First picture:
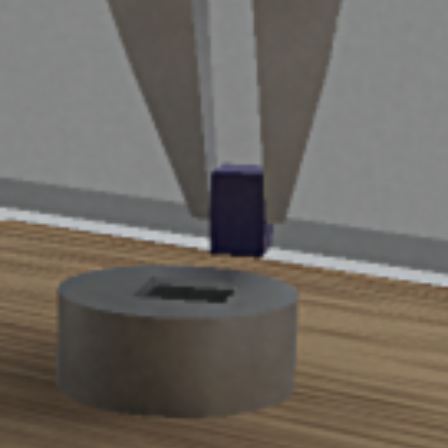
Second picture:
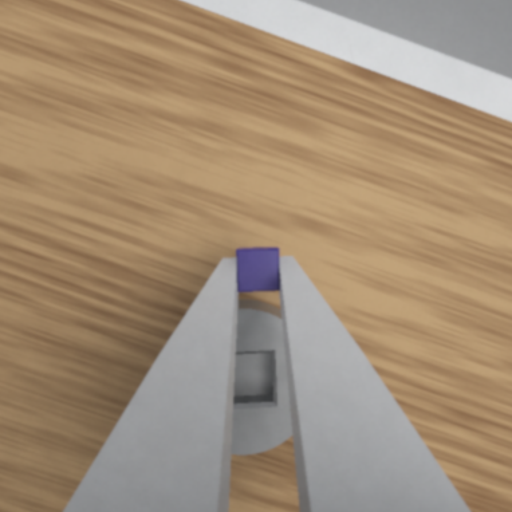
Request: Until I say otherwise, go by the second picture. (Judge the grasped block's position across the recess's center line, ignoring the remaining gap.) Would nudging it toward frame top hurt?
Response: Yes

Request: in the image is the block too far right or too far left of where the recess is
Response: too far right

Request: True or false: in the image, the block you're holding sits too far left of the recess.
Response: False
